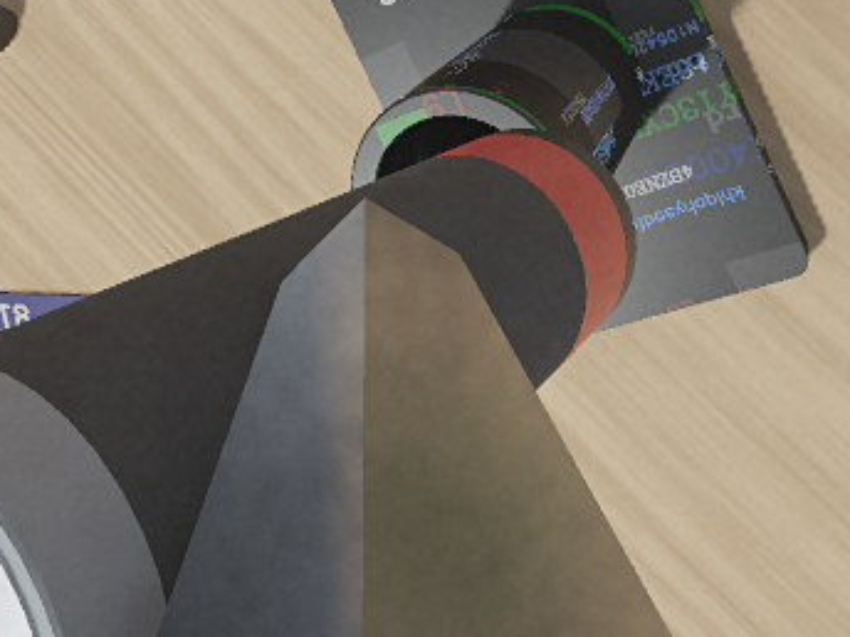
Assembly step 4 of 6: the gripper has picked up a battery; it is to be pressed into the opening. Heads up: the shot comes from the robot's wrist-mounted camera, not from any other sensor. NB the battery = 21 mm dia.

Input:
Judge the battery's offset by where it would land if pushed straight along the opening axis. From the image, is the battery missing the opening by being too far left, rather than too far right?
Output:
No

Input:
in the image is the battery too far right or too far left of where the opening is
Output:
too far right

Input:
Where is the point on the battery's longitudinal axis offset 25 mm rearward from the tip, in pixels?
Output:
(411, 313)

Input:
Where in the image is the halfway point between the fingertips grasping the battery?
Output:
(226, 395)

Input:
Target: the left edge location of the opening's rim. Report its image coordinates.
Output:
(373, 190)

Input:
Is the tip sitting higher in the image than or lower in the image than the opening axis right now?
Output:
higher

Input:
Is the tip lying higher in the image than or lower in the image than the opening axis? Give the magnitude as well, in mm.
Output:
5 mm higher

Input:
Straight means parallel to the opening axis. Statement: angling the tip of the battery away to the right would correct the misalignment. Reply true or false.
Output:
false

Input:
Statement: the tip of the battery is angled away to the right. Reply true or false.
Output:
true

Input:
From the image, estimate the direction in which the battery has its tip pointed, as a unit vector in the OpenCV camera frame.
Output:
[0.48, -0.10, 0.87]

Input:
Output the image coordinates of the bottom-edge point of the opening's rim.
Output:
(457, 286)

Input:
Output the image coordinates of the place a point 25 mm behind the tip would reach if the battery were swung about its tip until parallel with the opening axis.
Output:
(449, 360)

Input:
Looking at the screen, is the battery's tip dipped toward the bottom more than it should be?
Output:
Yes

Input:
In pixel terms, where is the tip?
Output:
(532, 234)

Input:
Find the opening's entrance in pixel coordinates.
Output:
(458, 203)
